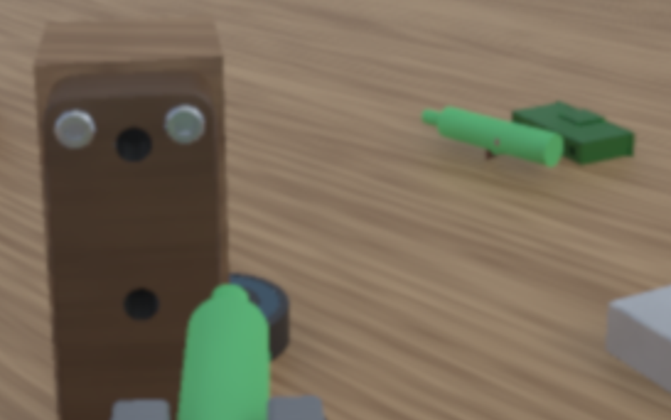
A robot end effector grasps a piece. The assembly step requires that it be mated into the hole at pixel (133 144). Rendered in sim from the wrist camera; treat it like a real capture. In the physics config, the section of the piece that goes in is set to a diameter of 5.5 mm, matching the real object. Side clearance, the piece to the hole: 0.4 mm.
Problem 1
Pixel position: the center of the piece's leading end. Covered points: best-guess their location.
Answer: (229, 300)

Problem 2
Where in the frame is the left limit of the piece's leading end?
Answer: (211, 301)

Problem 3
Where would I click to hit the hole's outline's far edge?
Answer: (135, 162)

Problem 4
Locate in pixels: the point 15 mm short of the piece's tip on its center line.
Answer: (227, 352)

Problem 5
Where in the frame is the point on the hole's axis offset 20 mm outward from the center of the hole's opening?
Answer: (133, 190)

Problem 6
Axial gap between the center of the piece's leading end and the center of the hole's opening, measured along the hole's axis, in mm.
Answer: 26.7 mm

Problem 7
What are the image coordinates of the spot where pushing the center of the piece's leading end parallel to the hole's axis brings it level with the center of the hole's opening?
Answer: (218, 227)

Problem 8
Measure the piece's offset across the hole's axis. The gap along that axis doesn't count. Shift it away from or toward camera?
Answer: Toward

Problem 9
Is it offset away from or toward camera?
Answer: Away

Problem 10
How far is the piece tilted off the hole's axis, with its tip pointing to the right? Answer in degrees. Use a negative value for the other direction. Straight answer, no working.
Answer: 6

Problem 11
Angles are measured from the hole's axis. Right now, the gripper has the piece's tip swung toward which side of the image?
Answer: Right

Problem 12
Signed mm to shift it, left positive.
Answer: 13.1 mm

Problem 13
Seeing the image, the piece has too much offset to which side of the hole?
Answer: The right
